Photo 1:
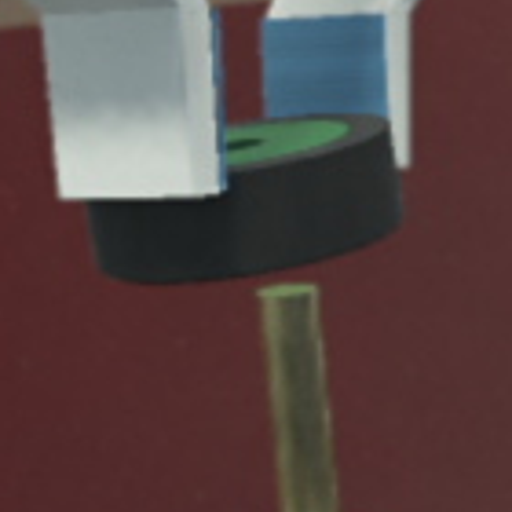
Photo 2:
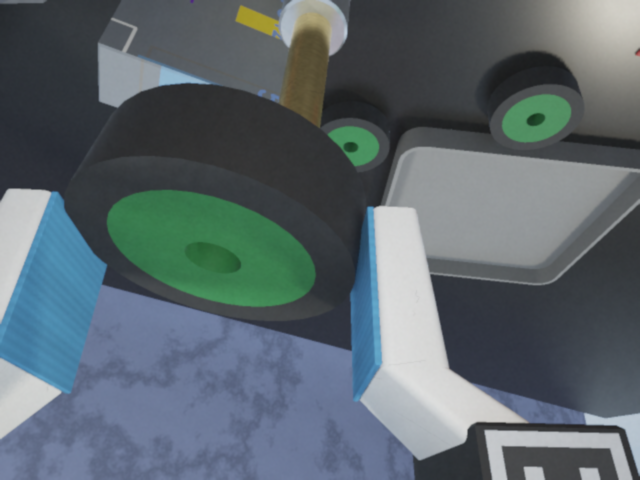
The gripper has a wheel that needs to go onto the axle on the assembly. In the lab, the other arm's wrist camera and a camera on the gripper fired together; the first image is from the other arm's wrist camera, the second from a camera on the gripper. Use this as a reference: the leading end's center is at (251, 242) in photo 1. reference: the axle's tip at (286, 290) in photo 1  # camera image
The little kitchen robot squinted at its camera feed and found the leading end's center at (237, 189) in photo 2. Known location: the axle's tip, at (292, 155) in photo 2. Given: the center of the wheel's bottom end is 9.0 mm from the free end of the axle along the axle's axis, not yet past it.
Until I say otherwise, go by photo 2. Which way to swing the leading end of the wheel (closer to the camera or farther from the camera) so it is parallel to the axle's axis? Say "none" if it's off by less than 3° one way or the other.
none

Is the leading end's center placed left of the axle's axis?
Yes

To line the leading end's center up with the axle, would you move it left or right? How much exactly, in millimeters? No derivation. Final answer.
8.4 mm right

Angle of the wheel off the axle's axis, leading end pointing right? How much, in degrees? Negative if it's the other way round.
5

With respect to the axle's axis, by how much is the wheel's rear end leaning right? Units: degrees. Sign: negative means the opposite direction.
-5
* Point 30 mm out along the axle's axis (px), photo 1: (265, 92)
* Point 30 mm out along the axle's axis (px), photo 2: (267, 303)
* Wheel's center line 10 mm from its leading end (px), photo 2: (221, 235)
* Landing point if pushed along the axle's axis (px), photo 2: (246, 151)
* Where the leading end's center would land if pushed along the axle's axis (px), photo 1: (257, 302)
